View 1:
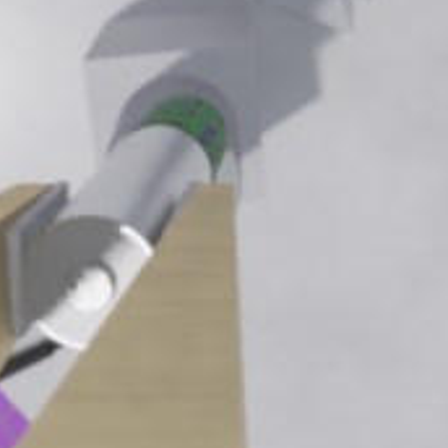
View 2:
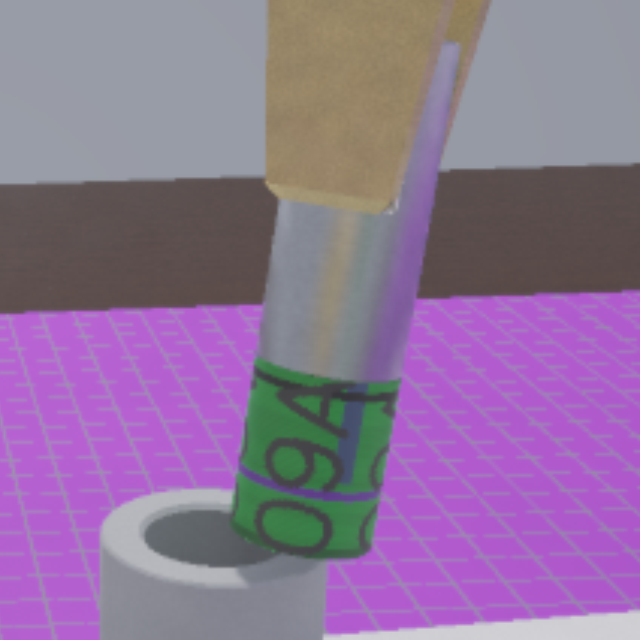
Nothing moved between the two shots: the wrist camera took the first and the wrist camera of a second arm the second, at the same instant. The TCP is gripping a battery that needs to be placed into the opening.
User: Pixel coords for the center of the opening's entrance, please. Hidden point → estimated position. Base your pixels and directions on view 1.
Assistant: [171, 187]

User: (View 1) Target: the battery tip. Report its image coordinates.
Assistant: [184, 138]

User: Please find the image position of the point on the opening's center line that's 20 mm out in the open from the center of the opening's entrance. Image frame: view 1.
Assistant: [165, 231]

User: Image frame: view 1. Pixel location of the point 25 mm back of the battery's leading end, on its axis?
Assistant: [158, 178]

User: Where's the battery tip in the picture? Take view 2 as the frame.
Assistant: [299, 536]

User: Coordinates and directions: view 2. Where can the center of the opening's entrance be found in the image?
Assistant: [213, 533]

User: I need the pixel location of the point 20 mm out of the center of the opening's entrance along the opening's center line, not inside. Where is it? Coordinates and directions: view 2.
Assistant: [217, 395]

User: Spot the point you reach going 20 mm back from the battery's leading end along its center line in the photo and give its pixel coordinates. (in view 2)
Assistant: [324, 388]

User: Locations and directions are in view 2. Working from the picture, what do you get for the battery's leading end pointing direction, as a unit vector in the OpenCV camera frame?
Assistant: [-0.11, 0.97, 0.20]

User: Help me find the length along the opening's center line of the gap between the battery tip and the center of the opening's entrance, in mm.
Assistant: 3.4

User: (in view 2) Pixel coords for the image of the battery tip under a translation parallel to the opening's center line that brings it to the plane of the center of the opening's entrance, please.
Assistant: [298, 560]

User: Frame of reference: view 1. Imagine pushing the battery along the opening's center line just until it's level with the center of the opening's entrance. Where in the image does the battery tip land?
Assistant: [184, 132]

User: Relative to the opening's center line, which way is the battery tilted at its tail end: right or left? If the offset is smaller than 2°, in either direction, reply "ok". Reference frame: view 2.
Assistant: Right

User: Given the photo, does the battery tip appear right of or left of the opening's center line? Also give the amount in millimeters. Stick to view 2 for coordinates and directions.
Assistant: 11.2 mm right

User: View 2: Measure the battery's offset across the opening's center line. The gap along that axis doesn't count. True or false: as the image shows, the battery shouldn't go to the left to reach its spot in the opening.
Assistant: False

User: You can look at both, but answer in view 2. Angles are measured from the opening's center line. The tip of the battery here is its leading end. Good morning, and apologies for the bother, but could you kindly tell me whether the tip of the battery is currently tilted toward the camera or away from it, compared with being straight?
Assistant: Toward

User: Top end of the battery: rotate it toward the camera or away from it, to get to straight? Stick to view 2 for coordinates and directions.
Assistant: Toward

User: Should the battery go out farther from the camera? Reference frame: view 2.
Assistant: Yes

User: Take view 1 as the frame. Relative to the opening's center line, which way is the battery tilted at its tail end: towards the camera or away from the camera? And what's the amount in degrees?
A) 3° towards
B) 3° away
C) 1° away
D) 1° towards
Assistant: A

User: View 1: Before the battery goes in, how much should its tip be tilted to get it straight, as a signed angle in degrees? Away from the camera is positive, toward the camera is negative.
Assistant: -3°

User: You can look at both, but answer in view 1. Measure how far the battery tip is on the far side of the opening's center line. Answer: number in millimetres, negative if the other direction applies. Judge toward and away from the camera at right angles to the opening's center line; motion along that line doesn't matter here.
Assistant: -12.7
